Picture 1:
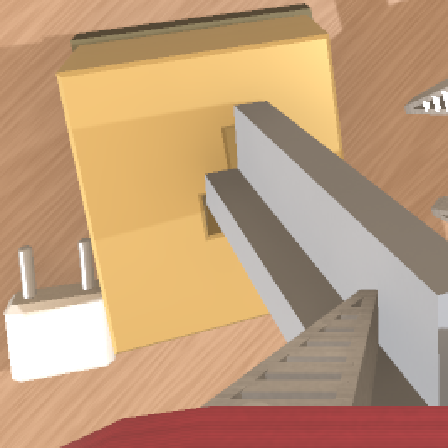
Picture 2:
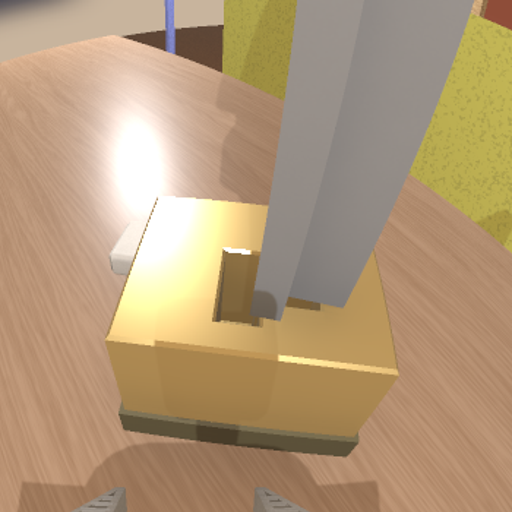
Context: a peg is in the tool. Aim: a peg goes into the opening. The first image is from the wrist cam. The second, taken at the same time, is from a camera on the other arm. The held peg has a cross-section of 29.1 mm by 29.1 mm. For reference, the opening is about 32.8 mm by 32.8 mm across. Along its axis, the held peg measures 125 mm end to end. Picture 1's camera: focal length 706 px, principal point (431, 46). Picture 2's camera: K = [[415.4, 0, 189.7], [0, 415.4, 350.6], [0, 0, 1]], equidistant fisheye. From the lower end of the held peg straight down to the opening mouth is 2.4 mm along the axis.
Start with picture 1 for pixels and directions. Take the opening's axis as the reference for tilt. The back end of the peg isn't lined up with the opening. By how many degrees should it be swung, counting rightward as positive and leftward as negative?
-9°
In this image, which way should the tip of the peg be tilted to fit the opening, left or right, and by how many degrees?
Right, 9 degrees
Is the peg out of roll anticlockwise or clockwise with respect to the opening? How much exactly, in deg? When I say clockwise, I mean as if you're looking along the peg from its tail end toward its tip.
Clockwise, 5°
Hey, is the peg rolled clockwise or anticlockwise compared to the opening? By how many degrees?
Clockwise, 5°
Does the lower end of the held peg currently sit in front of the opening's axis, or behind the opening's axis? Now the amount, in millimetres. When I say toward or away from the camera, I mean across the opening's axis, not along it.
In front, 9.3 mm
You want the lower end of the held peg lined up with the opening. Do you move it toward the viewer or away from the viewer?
Away
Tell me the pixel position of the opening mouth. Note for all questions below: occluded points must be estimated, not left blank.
(255, 176)
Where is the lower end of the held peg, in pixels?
(253, 149)
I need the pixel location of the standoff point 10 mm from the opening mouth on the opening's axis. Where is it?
(258, 187)
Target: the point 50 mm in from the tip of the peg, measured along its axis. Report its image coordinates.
(305, 205)
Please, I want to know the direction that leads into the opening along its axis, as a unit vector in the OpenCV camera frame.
[-0.32, -0.18, 0.93]
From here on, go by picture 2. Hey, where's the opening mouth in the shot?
(271, 287)
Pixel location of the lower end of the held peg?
(300, 286)
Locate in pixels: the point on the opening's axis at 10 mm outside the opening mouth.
(275, 264)
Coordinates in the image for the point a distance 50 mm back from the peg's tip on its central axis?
(339, 162)
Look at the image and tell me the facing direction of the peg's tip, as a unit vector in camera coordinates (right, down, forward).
[0.03, 0.45, 0.89]
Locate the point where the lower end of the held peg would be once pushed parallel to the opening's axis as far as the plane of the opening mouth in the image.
(299, 291)
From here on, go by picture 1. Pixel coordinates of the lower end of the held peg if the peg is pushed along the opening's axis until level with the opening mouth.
(252, 147)
